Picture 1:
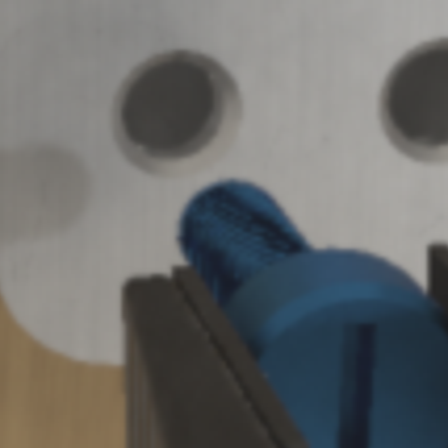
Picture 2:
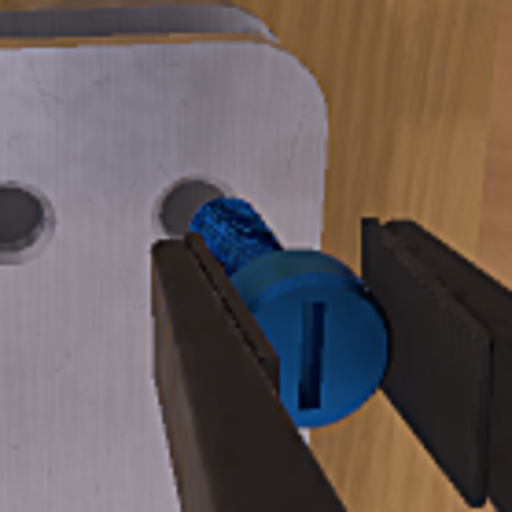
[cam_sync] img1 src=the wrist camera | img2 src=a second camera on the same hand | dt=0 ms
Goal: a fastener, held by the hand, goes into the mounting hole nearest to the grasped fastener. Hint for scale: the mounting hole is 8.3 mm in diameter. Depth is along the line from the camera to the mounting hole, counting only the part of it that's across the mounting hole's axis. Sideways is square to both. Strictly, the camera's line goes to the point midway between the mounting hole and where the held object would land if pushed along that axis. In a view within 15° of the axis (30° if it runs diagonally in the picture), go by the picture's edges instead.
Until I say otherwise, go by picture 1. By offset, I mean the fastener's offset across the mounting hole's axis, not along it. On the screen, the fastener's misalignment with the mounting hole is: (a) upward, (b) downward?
(b) downward

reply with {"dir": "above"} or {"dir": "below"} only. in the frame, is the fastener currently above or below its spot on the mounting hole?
{"dir": "below"}

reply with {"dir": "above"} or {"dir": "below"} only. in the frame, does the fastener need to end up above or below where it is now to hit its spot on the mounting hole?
{"dir": "above"}

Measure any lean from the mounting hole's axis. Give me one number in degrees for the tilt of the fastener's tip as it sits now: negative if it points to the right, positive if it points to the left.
-2°

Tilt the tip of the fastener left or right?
Left
